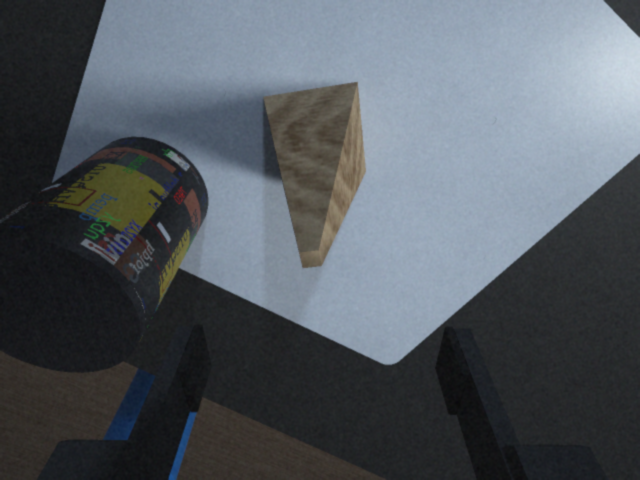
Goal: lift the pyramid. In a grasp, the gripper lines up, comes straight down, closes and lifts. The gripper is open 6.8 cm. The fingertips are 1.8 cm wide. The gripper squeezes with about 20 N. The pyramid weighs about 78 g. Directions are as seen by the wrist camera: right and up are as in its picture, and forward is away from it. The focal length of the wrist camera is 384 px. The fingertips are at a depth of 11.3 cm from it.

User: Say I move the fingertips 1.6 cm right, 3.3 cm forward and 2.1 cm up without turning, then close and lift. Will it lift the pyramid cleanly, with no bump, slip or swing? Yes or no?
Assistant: No

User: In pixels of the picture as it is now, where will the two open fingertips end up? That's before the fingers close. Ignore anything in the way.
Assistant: [275, 265] and [454, 266]
